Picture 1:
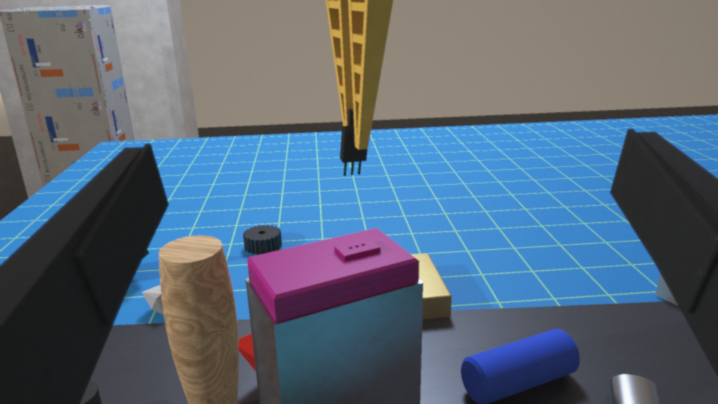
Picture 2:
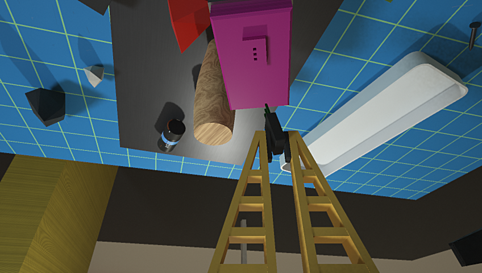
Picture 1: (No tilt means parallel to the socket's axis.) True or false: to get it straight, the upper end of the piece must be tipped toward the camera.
False

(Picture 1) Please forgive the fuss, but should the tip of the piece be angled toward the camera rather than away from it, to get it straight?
Yes

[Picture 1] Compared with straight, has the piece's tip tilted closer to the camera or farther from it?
Farther from the camera.

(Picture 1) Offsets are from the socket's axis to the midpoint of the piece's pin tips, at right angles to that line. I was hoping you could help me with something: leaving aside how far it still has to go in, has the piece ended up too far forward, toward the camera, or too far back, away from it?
forward

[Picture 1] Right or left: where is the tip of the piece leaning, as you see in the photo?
left

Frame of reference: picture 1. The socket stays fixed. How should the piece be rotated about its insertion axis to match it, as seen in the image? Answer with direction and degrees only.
counterclockwise 7 degrees

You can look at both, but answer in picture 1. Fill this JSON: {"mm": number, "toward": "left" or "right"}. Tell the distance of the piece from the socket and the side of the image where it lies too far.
{"mm": 1.6, "toward": "left"}

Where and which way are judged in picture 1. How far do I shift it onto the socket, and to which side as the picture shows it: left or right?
1.6 mm to the right
